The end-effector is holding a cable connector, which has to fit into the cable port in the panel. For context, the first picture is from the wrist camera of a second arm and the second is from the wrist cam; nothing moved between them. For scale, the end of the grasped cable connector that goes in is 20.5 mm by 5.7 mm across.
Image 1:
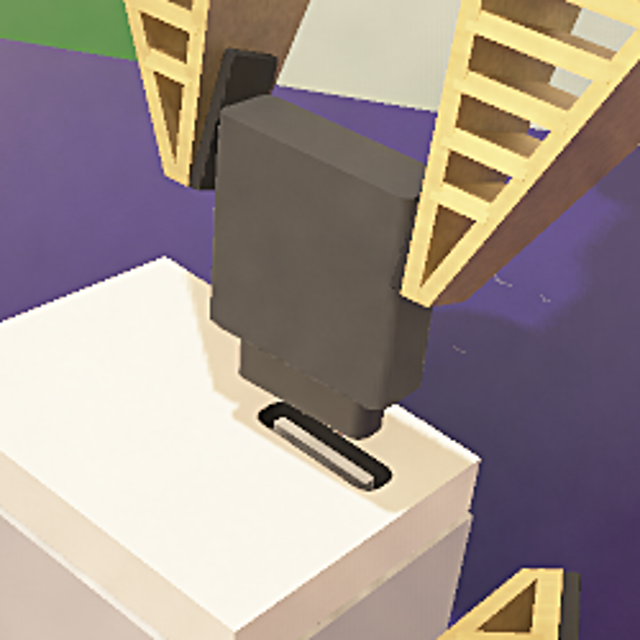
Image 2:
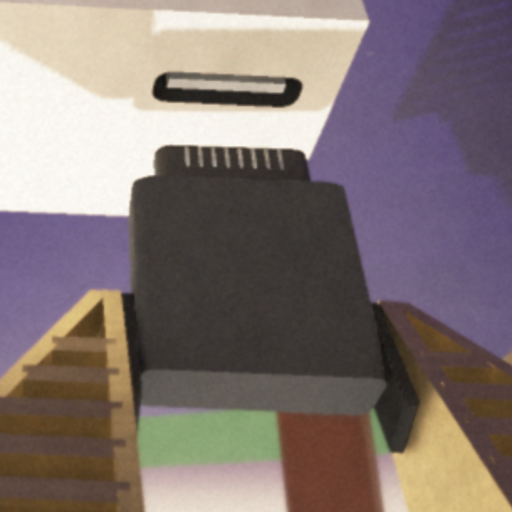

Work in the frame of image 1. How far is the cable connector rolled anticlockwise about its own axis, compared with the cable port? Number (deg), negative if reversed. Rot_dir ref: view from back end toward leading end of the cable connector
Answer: 3.3

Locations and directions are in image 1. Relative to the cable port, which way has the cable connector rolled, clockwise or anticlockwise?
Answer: anticlockwise

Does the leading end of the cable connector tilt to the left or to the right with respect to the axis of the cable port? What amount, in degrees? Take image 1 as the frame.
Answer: 0.9° right

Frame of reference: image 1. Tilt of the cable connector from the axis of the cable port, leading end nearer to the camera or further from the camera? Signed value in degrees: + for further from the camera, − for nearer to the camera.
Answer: -2.2

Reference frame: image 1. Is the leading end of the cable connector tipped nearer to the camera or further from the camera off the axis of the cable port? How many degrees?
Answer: 2.2° nearer

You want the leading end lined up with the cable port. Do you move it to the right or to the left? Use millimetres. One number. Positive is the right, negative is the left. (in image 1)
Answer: 2.5

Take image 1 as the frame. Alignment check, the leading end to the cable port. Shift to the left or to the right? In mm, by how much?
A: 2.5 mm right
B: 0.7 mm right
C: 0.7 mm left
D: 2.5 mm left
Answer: A

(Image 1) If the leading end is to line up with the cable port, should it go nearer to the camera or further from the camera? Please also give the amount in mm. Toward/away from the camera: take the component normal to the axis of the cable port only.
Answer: 2.8 mm further

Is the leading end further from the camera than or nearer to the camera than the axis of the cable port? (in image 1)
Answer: nearer
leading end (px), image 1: (309, 399)
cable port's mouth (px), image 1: (324, 444)
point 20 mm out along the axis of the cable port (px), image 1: (340, 319)
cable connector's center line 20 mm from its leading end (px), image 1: (323, 259)
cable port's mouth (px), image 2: (227, 89)
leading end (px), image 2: (228, 159)
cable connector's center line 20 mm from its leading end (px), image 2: (244, 282)
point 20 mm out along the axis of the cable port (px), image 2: (247, 204)
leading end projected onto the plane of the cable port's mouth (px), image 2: (220, 108)
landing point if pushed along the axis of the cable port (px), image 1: (302, 456)
